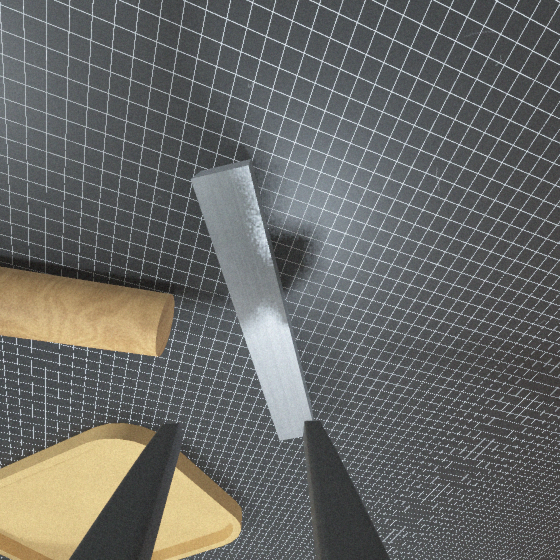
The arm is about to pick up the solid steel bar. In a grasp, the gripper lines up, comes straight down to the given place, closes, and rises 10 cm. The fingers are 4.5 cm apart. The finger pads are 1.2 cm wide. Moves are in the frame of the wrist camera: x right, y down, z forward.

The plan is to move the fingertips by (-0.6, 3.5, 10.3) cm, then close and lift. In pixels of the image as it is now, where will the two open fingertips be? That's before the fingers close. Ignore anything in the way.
(220, 408) and (284, 407)

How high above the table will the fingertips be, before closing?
0.2 cm

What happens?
A finger hits the solid steel bar on the way in.

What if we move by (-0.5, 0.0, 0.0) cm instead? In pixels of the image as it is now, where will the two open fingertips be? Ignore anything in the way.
(167, 431) and (289, 429)

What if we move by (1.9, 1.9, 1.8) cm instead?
(238, 456) and (343, 454)

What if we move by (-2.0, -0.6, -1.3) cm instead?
(106, 432) and (245, 429)

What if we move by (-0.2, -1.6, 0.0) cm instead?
(176, 387) and (298, 385)
